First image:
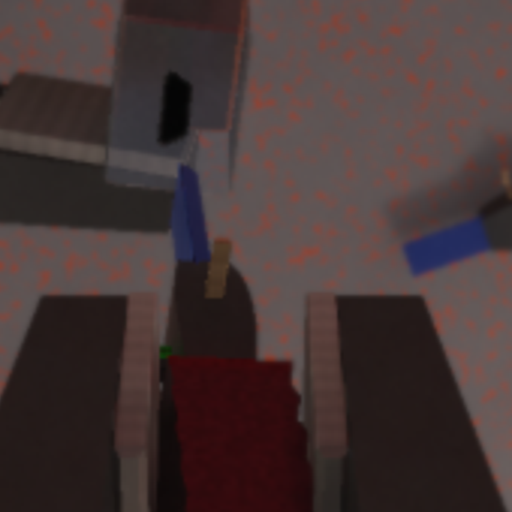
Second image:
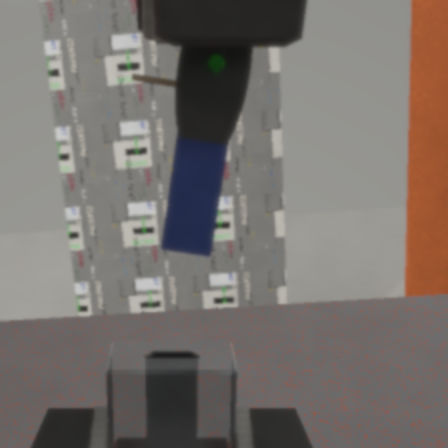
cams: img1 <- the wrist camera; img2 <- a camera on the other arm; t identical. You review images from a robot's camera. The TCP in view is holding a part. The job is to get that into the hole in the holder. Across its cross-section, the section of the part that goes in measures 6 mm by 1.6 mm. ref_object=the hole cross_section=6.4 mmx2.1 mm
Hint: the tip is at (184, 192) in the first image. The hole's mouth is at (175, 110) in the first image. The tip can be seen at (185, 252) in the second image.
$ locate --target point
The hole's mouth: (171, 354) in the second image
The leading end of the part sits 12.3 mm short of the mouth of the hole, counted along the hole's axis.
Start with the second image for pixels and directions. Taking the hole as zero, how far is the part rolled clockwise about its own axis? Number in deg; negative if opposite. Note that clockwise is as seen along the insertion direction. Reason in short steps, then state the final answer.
Across its tip, its midline runs from (161, 248) to (209, 256)
Matched to the hole, that would run from (161, 248) to (209, 256)
So it's rolled about 0°
Final answer: 0
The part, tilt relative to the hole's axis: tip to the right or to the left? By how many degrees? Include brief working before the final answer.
Tip at (185, 252)
20 mm back along its center line: (212, 72)
If it were straight, that would be at (186, 70)
The difference has a component of 26.5 px to the right
At about 9.08 px/mm, that's 26.5 / 9.08 = 2.9 mm
Its tail end leans asin(2.9 / 20) = 8° that way, so its tip points to the left
Final answer: left, 8°
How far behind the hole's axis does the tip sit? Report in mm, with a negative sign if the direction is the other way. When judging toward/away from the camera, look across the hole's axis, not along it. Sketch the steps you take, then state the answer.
The second image: tip at (185, 252), hole at (171, 354)
The first image: tip at (184, 192), hole at (175, 110)
Let g be the gap along the axis, d the offset away from the second image's camera, and s the offset to the right in the second image
s ≈ 1.6 mm
In the second image it looks 12.0 mm out along the axis: 0.94 g + 0.34 d = 12.0
In the first image it looks 1.1 mm across the axis (right is positive): 1.0 d - 0.05 s = 1.1
Solving: g = 12.3 mm, d = 1.2 mm
Final answer: 1.2
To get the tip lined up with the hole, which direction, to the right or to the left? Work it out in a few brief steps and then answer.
Tip at (185, 252), hole at (171, 354)
Gap along the axis ≈ 12.3 mm
Pushed straight in, it lands at (185, 351)
Its miss has a component of 13.3 px to the right
Scale that way ≈ 8.11 px/mm
Offset = 13.3 / 8.11 = 1.6 mm
Final answer: left
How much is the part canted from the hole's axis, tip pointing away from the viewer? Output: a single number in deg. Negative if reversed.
-7
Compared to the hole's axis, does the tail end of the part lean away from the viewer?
yes
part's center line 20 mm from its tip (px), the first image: (208, 353)
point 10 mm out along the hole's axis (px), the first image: (172, 159)
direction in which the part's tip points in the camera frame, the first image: [-0.09, -0.66, 0.74]
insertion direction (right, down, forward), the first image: [0.01, -0.54, 0.84]
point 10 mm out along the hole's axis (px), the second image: (171, 274)
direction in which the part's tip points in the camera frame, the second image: [-0.15, 0.94, 0.31]
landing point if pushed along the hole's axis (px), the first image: (187, 129)
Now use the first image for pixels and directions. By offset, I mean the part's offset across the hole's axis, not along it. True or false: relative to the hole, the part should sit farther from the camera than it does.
False
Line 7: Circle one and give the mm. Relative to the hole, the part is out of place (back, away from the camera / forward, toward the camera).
Back, away from the camera, 1.7 mm
